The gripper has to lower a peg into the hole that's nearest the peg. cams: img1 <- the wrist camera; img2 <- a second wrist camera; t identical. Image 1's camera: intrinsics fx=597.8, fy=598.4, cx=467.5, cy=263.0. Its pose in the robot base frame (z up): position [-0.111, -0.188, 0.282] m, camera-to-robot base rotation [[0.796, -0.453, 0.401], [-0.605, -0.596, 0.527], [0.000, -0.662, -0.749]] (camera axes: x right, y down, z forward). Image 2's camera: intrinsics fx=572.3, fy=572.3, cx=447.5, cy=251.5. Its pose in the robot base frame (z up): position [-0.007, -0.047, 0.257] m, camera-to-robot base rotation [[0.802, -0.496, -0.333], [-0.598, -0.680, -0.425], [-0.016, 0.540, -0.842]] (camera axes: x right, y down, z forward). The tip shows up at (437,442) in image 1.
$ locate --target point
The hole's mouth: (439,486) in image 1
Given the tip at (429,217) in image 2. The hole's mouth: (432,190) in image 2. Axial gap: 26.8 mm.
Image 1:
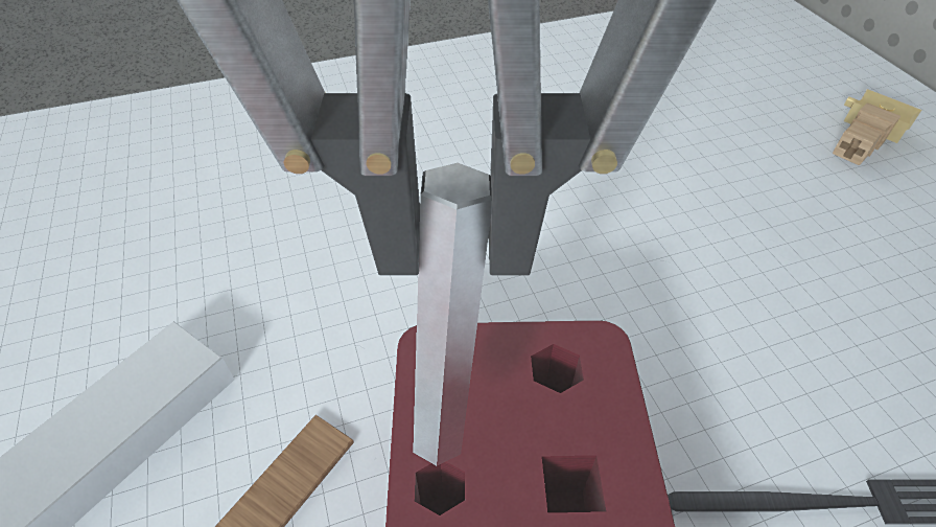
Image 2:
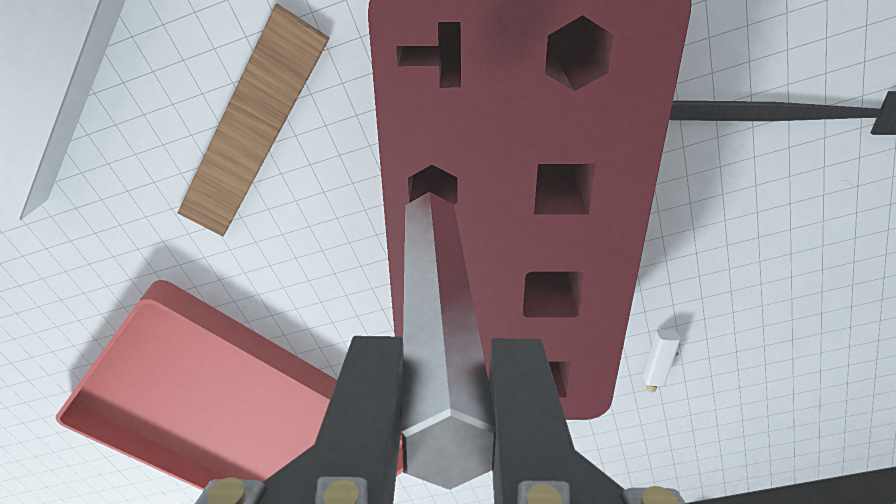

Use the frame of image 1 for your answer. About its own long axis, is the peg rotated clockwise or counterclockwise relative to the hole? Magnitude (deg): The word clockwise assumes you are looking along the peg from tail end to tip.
Clockwise, 1°
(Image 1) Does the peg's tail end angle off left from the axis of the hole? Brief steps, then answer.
Tip at (437,442)
50 mm back along its center line: (445,340)
If it were straight, that would be at (430,358)
The difference has a component of 16.9 px right
At about 3.76 px/mm, that's 16.9 / 3.76 = 4.5 mm
Its tail end leans asin(4.5 / 50) = 5° that way, so its tip points left
Answer: No
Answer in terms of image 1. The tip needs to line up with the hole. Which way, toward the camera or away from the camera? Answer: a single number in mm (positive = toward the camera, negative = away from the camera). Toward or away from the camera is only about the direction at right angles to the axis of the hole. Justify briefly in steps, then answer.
Image 1: tip at (437,442), hole at (439,486)
Image 2: tip at (429,217), hole at (432,190)
Let g be the gap along the axis, d the offset away from image 1's camera, and s the offset to the right in image 1
s ≈ 0.5 mm
In image 1 it looks 13.4 mm out along the axis: 0.36 g + 0.93 d = 13.4
In image 2 it looks 8.5 mm out along the axis: 0.45 g - 0.88 d - 0.18 s = 8.5
Solving: g = 26.9 mm, d = 4.0 mm
Answer: 4.0
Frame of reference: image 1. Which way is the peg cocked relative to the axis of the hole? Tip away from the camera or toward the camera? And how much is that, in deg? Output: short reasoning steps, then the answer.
If it were straight, the peg would be seen about 25° from end-on
It's seen about 32° from end-on
Its tail end leans 32 - 25 = 7° away from the camera, so its tip points toward the camera
Answer: Toward, 7°
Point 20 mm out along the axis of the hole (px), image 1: (437,462)
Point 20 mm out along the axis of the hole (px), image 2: (430,217)
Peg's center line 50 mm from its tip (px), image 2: (436,295)
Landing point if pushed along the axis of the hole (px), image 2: (432,180)
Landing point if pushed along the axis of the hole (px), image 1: (440,475)
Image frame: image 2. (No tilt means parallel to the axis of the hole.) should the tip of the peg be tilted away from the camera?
no
